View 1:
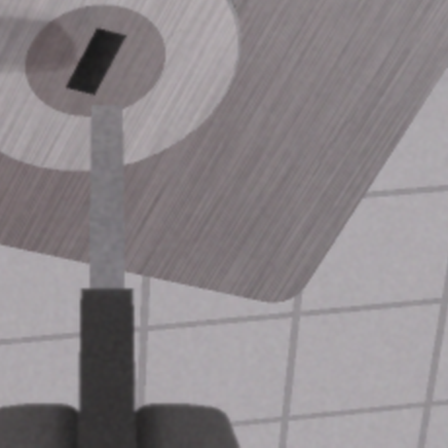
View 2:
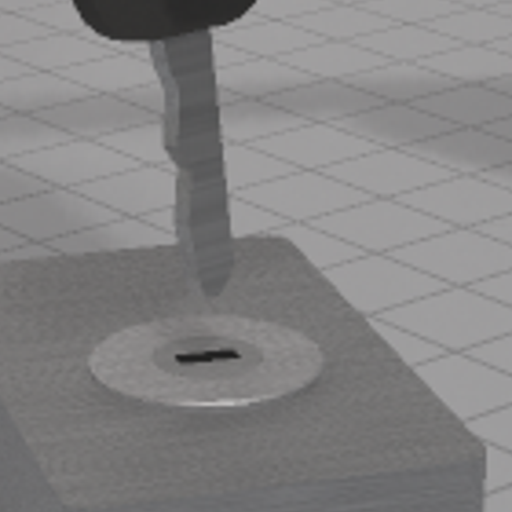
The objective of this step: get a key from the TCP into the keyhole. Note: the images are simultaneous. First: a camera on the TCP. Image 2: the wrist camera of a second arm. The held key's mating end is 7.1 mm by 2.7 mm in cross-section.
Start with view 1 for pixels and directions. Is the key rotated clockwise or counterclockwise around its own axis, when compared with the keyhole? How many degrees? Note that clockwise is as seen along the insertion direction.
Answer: Counterclockwise, 24°
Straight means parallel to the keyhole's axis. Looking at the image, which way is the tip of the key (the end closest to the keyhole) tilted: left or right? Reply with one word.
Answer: right
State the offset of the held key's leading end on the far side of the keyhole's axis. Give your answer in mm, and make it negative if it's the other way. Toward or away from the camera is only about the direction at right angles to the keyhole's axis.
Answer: 0
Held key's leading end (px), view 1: (107, 114)
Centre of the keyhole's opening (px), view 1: (95, 61)
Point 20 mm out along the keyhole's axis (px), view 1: (128, 212)
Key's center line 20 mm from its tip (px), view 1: (107, 279)
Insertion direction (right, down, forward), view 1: [-0.14, -0.55, 0.83]
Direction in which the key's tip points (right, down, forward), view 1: [0.00, -0.55, 0.83]
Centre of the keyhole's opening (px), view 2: (207, 357)
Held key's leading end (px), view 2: (206, 295)
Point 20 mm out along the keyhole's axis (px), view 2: (204, 186)
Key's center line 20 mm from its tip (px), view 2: (186, 116)
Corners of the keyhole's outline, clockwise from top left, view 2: (173, 355), (233, 348), (241, 358), (180, 365)
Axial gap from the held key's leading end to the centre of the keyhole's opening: 7 mm
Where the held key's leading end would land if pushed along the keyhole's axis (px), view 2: (207, 357)
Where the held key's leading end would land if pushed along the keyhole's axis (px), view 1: (95, 61)
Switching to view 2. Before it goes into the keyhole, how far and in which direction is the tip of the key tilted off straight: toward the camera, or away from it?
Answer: 6° toward the camera
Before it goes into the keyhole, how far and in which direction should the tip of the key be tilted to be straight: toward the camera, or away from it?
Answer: 6° away from the camera
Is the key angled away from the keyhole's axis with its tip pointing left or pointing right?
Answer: Right
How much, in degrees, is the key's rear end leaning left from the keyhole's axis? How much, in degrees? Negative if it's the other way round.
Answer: 5
